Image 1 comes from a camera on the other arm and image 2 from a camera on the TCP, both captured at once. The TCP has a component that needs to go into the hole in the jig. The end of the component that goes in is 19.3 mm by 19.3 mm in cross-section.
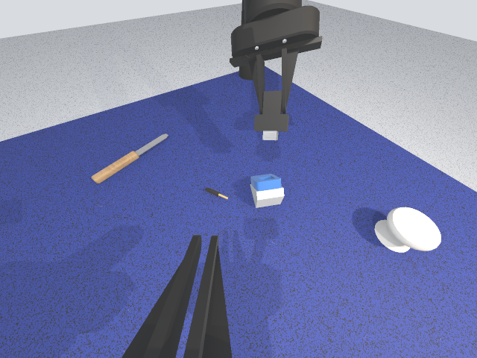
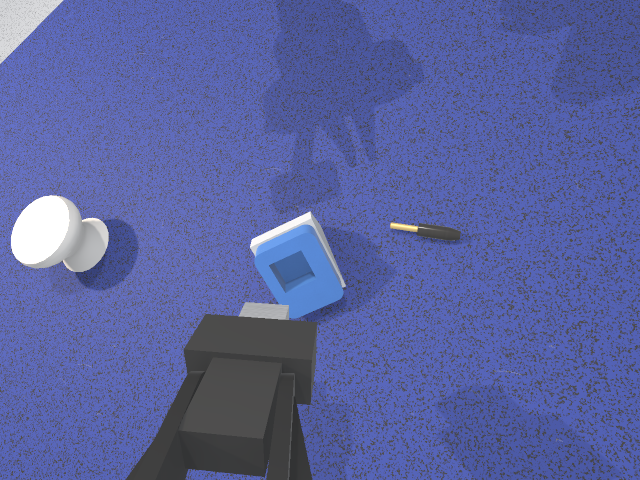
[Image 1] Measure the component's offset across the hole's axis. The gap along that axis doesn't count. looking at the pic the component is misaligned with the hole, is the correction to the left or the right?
to the left
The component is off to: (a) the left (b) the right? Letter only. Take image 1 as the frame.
b
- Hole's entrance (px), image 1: (266, 177)
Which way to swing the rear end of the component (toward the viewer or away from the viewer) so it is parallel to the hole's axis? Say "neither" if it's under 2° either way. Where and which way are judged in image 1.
neither
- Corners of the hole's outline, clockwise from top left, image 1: (258, 177), (271, 175), (275, 178), (261, 180)
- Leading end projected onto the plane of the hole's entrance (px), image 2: (273, 262)
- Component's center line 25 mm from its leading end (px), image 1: (271, 122)
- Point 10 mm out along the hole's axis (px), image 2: (293, 280)
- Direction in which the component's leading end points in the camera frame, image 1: [-0.03, 0.97, 0.24]
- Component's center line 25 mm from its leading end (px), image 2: (254, 359)
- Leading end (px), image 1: (270, 140)
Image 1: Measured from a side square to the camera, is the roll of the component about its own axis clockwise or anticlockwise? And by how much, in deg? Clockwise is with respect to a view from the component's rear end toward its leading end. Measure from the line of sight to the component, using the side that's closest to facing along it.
Can't tell exactly from this view: probably between 38° clockwise and 2° clockwise. I'd look again from closer, or from another side.
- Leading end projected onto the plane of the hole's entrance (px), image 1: (273, 178)
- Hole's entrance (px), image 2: (293, 272)
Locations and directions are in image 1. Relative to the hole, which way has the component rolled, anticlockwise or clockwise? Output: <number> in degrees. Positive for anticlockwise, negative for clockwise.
-27
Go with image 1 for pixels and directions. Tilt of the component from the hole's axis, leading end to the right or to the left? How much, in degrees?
Left, 9°
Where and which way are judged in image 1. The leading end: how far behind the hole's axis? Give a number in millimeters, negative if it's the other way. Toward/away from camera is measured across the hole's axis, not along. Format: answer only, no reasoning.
-8.4
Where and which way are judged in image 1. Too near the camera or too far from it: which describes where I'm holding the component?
Too near the camera.
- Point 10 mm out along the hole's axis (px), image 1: (266, 171)
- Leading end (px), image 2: (268, 321)
